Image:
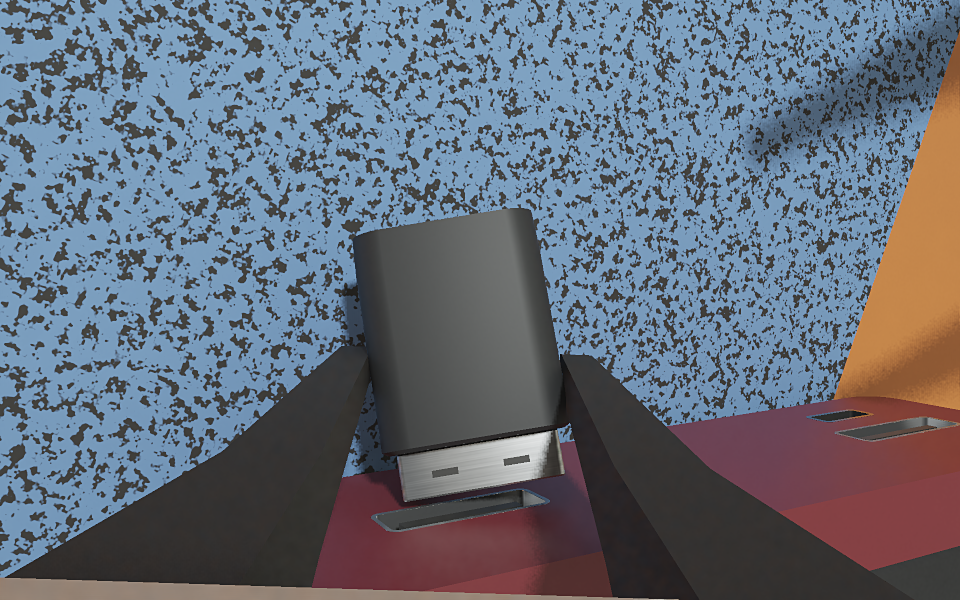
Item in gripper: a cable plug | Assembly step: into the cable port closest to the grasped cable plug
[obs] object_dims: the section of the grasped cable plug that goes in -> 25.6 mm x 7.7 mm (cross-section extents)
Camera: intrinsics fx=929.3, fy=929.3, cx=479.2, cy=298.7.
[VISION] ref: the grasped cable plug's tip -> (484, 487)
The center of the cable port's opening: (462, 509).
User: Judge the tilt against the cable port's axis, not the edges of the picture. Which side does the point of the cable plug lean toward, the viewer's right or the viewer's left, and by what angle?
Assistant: The viewer's right, 7°

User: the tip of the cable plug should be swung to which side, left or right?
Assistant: left

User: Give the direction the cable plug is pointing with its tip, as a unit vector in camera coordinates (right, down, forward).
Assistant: [0.16, 0.97, -0.16]

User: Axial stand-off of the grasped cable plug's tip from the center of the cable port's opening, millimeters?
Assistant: 3 mm

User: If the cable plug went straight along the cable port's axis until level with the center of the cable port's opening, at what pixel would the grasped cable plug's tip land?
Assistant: (485, 503)

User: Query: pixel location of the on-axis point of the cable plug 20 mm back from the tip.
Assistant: (464, 364)

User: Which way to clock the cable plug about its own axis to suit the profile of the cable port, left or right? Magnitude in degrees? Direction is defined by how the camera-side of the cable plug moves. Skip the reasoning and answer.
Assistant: 26 degrees right

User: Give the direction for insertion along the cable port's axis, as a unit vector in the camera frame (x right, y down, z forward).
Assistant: [0.03, 1.00, 0.08]

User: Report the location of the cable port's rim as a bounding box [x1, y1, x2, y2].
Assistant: [373, 489, 548, 531]

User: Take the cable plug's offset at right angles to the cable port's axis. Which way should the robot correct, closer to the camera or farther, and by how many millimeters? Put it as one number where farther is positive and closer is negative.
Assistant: -2 mm

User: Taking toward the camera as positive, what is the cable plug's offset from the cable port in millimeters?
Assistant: -2 mm

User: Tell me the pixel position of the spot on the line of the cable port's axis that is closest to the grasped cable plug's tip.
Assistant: (461, 492)

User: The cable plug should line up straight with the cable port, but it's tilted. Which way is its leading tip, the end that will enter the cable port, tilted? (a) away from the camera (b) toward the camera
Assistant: b

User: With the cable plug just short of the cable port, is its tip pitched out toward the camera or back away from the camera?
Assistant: Out toward the camera

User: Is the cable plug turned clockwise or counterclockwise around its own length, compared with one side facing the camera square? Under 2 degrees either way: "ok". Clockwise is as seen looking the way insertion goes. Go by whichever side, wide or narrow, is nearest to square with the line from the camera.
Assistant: ok
